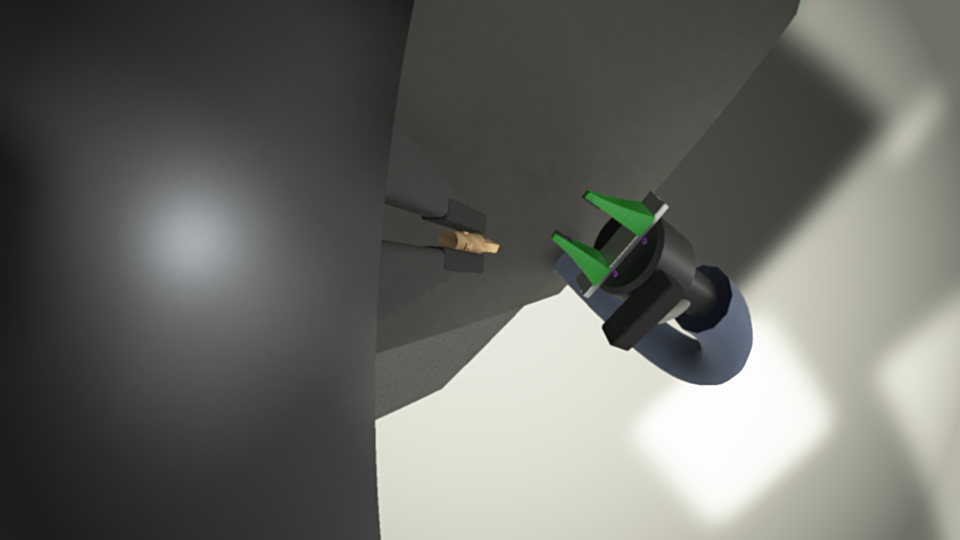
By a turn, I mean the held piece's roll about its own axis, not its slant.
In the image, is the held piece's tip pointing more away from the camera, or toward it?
away

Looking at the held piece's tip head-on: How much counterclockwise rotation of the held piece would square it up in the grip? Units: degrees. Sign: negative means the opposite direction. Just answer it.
-23

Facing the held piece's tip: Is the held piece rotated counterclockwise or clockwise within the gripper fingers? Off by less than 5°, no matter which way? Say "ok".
counterclockwise
